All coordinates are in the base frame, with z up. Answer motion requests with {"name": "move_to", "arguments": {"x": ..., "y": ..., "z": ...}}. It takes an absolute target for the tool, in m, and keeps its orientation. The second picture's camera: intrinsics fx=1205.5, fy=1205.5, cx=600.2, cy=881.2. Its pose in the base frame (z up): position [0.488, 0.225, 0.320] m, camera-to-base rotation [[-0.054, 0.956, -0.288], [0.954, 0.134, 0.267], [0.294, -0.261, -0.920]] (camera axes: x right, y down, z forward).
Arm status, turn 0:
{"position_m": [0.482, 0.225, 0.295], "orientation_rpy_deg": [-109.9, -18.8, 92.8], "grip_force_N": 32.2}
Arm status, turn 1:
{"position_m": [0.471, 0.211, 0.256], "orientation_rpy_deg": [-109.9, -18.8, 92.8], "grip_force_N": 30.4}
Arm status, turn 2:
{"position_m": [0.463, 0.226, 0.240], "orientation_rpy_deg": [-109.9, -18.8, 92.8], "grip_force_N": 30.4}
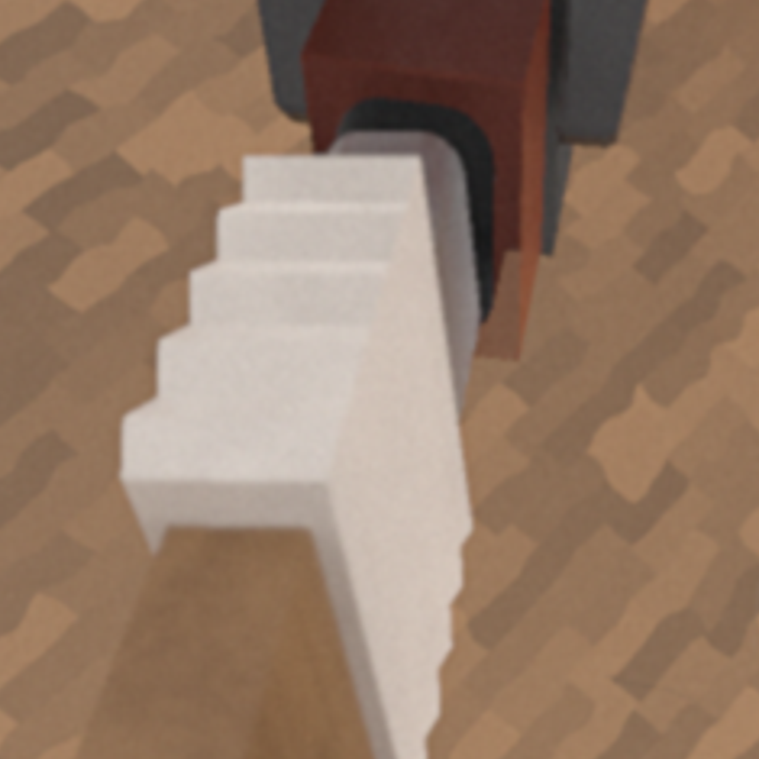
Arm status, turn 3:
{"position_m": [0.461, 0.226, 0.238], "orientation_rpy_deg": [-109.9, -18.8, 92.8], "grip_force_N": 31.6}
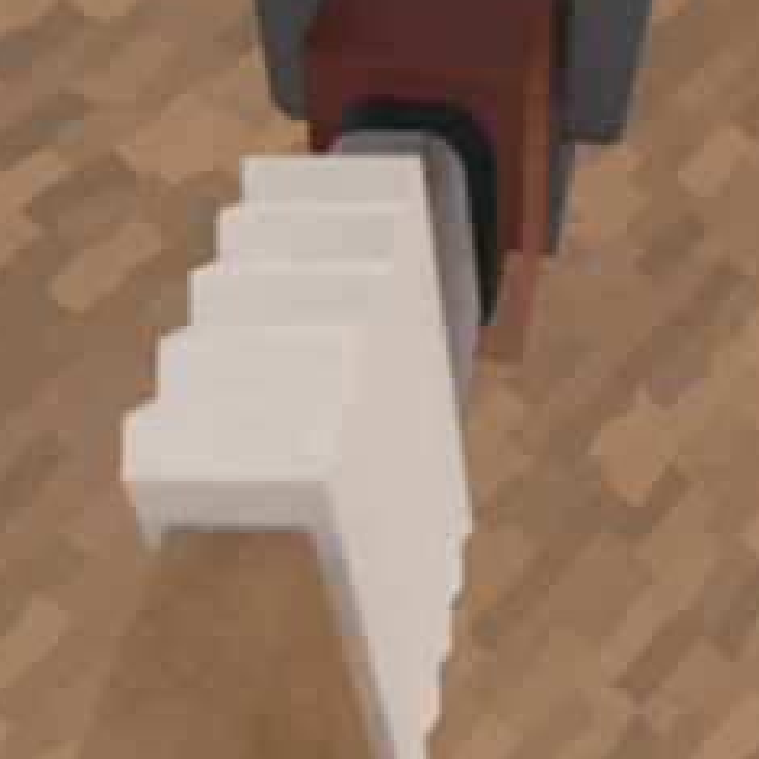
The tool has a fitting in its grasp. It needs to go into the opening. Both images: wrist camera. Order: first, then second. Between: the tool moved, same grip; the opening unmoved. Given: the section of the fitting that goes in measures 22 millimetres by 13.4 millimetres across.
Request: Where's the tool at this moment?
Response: [0.461, 0.226, 0.238]
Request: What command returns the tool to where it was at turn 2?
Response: {"name": "move_to", "arguments": {"x": 0.463, "y": 0.226, "z": 0.240}}
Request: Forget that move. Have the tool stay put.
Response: {"name": "move_to", "arguments": {"x": 0.461, "y": 0.226, "z": 0.238}}
